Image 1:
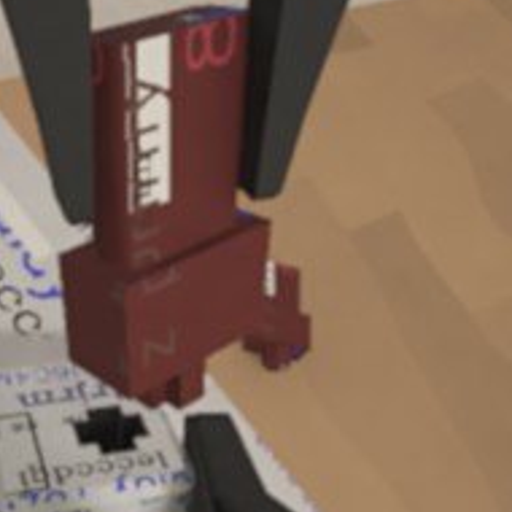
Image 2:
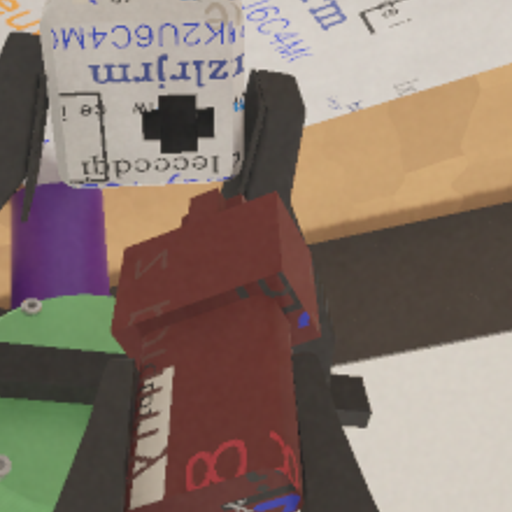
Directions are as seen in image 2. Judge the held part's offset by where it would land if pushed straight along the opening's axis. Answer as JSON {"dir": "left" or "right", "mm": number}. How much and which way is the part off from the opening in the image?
{"dir": "right", "mm": 6}

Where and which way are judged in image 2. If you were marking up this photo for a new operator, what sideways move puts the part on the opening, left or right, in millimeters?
Left, 6 mm

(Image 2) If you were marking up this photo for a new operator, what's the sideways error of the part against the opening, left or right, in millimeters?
Right, 6 mm

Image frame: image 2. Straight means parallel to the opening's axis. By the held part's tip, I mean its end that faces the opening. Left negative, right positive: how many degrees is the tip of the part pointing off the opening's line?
4.4°

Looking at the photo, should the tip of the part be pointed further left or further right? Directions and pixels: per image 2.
It should be pointed further left.

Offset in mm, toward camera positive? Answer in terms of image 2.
-9 mm

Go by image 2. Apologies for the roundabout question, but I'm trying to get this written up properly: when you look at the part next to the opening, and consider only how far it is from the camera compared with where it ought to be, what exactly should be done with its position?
Move it closer to the camera

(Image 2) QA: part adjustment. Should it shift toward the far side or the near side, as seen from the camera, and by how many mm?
Near side, 9 mm

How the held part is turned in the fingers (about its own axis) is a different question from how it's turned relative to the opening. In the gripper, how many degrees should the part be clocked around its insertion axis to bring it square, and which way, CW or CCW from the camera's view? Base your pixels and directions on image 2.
25.5° CW

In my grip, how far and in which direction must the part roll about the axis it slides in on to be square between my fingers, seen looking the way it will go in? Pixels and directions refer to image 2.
25.5° clockwise

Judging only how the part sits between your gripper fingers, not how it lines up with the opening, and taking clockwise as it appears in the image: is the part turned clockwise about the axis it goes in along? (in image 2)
No

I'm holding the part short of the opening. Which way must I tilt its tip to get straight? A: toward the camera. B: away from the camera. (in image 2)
A

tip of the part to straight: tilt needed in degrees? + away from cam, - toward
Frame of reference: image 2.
-2.7°

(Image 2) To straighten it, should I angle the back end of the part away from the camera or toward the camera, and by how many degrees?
Away from the camera, 2.7 degrees

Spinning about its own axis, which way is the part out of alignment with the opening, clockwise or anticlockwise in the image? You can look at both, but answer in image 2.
It's out anticlockwise.

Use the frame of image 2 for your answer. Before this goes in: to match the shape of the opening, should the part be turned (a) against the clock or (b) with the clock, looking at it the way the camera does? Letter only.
b
